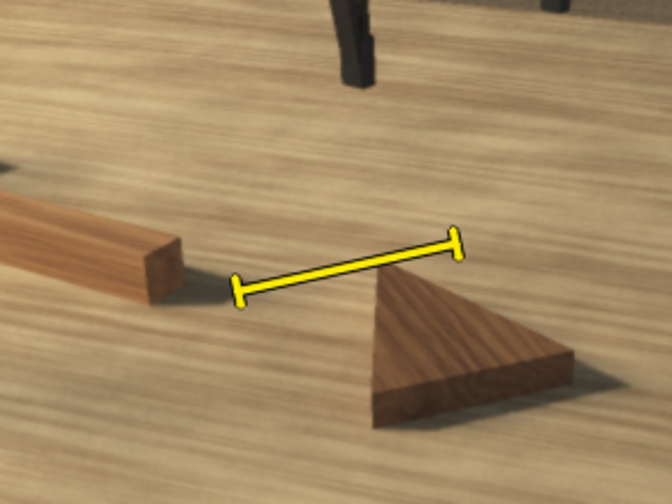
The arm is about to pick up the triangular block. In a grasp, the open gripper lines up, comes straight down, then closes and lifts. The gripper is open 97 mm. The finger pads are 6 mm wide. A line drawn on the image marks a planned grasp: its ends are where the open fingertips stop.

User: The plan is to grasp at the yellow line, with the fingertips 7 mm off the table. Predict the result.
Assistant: The fingers miss it, and close on air.
